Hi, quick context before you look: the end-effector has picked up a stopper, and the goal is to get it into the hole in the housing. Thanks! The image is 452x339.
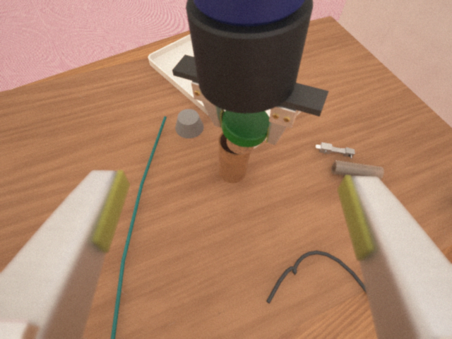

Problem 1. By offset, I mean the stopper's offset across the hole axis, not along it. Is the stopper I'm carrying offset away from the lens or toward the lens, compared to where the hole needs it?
It's offset toward the lens.
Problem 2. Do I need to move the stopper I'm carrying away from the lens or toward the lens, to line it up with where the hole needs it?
I need to move it away from the lens.
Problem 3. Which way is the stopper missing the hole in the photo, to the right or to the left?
It's missing it to the right.
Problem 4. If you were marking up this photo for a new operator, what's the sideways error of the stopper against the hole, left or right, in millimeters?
Right, 5.1 mm
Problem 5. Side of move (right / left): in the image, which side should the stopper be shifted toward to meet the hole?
Left
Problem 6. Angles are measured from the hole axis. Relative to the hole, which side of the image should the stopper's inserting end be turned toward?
Right
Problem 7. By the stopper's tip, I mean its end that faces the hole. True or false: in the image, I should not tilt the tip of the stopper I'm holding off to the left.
True
